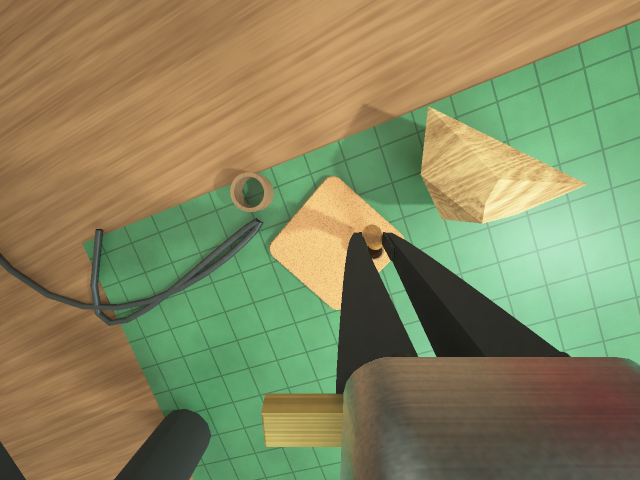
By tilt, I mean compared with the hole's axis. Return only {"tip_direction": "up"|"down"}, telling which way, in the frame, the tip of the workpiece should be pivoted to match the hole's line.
{"tip_direction": "up"}
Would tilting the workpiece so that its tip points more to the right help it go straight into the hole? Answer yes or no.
no
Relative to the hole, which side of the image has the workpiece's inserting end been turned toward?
Right
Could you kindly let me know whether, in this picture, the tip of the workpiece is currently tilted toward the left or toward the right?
The tip is tilted toward the right.
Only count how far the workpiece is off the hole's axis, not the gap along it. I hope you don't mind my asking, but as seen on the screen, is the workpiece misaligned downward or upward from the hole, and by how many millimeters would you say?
Upward, 8 mm
